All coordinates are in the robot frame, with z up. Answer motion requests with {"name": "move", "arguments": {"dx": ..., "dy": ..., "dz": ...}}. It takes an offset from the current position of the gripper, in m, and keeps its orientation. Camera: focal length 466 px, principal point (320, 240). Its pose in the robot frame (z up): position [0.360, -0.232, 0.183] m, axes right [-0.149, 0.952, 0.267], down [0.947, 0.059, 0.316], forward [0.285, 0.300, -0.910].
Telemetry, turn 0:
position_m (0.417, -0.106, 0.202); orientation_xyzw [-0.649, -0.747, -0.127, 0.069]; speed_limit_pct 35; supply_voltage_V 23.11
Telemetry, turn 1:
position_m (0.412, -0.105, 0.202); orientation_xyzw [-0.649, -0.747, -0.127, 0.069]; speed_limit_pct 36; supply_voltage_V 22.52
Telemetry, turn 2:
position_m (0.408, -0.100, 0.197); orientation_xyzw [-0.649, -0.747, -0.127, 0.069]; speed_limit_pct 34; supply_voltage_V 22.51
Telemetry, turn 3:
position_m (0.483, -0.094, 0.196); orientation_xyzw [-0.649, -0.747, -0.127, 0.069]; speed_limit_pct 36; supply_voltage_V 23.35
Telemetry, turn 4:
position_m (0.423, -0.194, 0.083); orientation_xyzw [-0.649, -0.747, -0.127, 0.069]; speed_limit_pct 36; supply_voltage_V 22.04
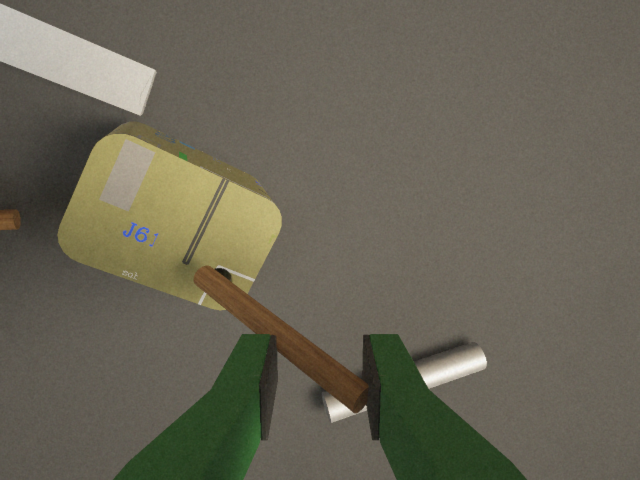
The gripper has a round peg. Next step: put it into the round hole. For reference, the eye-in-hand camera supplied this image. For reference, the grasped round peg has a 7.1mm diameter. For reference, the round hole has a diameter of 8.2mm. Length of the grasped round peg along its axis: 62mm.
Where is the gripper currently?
(0.423, -0.194, 0.083)

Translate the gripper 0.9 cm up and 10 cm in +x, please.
{"name": "move", "arguments": {"dx": 0.100, "dy": 0.000, "dz": 0.009}}

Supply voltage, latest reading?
22.04 V
